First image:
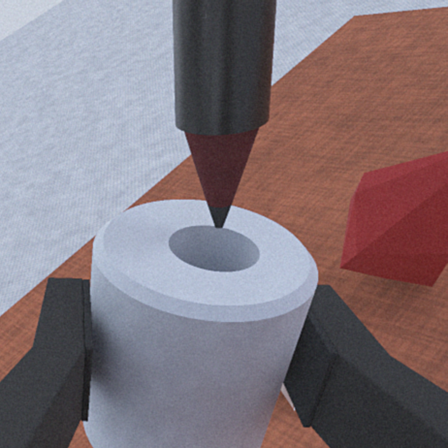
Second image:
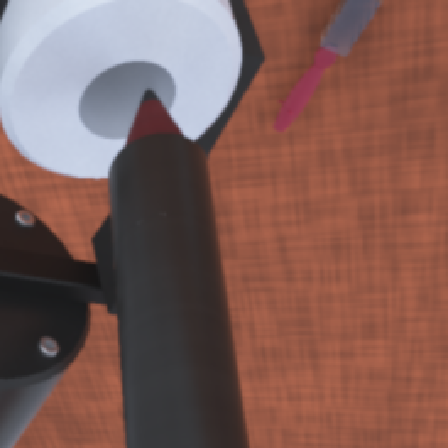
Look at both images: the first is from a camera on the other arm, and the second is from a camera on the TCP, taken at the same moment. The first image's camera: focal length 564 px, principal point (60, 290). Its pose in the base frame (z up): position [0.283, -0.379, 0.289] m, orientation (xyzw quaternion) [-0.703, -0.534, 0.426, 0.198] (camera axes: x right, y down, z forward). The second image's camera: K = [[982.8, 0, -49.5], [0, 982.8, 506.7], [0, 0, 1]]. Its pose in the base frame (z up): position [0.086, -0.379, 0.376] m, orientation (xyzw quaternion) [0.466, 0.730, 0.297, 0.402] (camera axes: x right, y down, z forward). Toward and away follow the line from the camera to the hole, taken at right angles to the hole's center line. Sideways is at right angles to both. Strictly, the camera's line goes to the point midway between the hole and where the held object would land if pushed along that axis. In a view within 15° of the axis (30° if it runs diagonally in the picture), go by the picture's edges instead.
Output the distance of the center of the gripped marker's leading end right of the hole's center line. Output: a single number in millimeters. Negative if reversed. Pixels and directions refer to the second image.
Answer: 3.9

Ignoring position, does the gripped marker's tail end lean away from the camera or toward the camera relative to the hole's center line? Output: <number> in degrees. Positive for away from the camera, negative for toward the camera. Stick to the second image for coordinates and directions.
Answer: -8

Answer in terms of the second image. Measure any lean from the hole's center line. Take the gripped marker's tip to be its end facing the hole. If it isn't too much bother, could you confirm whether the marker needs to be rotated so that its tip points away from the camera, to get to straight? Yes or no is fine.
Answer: No

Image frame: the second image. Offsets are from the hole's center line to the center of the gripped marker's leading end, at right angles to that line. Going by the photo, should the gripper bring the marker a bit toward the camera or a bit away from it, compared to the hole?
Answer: A bit away from the camera, 2.3 mm.

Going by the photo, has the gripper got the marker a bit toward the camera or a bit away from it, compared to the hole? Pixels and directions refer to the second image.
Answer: A bit toward the camera, 2.3 mm.

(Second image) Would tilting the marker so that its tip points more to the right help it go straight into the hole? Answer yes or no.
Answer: no

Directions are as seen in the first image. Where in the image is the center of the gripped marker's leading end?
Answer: (219, 226)

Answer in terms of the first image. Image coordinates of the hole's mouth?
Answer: (213, 247)

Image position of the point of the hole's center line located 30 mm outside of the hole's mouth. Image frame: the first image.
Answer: (247, 83)

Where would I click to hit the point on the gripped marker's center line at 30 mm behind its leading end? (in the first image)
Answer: (222, 62)

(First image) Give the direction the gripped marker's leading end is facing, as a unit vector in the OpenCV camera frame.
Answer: [0.13, 0.84, 0.53]

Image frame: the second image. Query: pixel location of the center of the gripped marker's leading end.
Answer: (148, 92)

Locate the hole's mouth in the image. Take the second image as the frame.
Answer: (127, 101)

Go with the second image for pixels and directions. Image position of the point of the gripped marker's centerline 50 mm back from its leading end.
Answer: (172, 313)

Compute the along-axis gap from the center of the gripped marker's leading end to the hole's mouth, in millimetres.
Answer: 2.1 mm

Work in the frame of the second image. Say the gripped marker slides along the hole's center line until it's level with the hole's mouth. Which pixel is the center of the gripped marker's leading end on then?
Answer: (146, 84)

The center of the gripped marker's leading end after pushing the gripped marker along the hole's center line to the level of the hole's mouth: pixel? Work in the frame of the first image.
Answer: (217, 236)
